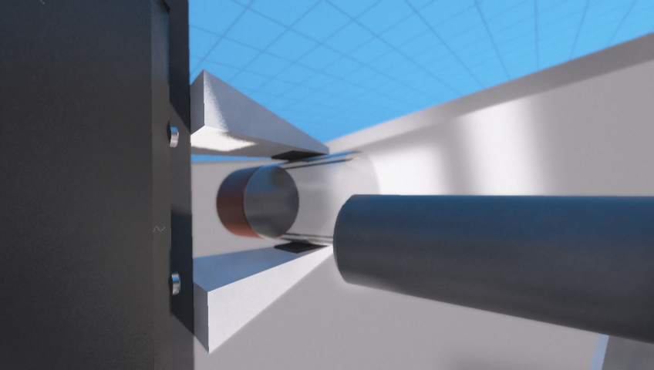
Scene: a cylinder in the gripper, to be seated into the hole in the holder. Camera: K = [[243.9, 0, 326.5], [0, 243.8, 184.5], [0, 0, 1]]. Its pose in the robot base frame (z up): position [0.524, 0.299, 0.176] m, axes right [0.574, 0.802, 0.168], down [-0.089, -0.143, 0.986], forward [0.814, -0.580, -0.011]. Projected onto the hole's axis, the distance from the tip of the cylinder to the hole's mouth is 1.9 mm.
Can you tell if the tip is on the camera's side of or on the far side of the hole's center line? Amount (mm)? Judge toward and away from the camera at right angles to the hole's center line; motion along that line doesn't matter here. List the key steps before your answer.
Tip at [349, 237], hole at [362, 198]
Gap along the axis ≈ 1.9 mm
Pushed straight in, it lands at [344, 236]
Its miss has a component of 17.3 px towards the camera
Scale that way ≈ 1.44 px/mm
Offset = 17.3 / 1.44 = 12.0 mm
Answer: camera's side, 12.0 mm
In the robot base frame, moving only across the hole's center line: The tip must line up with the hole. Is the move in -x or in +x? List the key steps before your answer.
Move down in the image ≈ -13.0 mm, along [-0.20, -0.08, 0.98]
Move away from the camera ≈ 12.0 mm, along [0.98, -0.02, 0.20]
x: -13.0 × -0.2 + 12.0 × 0.98 = 14.4 mm
Answer: +x
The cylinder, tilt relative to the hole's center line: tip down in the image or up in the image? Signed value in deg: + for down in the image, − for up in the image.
-2
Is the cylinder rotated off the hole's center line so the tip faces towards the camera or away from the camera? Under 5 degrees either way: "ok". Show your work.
If it were straight, the cylinder would be seen about 60° from end-on
It's seen about 67° from end-on
Its back end leans 67 - 60 = 7° away from the camera, so its tip points towards the camera
Answer: towards
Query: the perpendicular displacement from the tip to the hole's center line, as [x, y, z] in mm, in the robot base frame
[14.4, 0.9, -10.3]
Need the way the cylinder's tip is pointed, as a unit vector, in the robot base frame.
[-0.11, -0.98, -0.14]
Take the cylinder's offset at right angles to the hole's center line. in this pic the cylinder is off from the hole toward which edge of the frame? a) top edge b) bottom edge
b
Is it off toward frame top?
No
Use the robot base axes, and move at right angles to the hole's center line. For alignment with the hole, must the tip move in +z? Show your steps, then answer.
Move down in the image ≈ -13.0 mm, along [-0.20, -0.08, 0.98]
Move away from the camera ≈ 12.0 mm, along [0.98, -0.02, 0.20]
z: -13.0 × 0.98 + 12.0 × 0.2 = -10.3 mm
Answer: no
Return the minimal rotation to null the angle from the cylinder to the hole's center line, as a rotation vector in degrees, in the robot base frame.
[-3, -1, 6]
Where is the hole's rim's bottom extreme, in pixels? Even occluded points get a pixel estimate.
[362, 240]
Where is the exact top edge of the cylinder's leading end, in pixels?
[351, 200]
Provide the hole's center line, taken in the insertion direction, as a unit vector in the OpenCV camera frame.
[-0.81, 0.06, 0.58]
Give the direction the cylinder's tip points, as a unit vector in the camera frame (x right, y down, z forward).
[-0.88, 0.01, 0.48]
